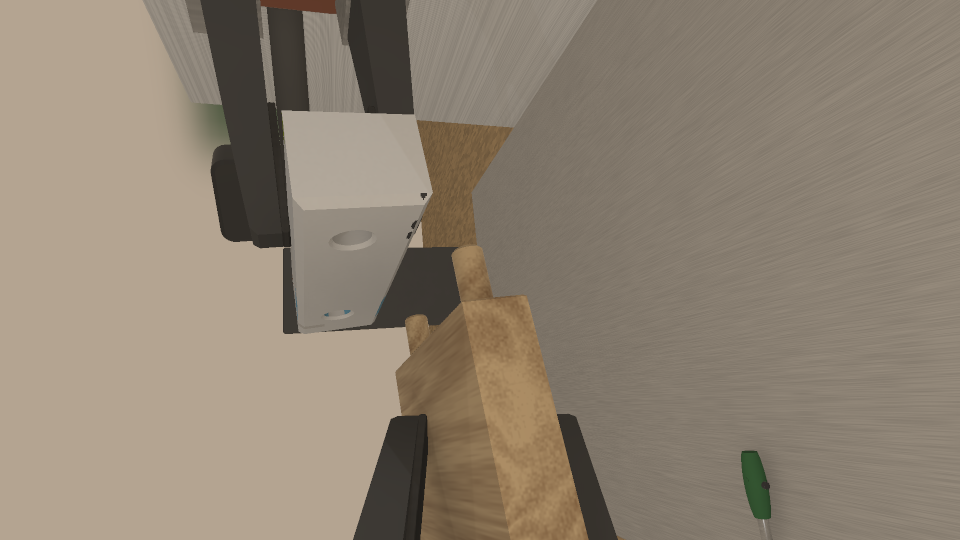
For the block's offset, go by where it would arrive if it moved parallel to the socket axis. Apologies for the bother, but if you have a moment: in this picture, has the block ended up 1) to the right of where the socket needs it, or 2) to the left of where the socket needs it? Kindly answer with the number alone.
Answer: 1
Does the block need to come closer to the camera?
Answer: Yes.
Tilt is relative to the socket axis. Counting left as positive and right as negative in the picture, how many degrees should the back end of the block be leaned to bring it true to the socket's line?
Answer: -2°
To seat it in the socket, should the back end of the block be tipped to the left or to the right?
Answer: right
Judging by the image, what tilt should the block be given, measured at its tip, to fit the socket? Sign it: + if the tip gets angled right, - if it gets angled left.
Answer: -2°
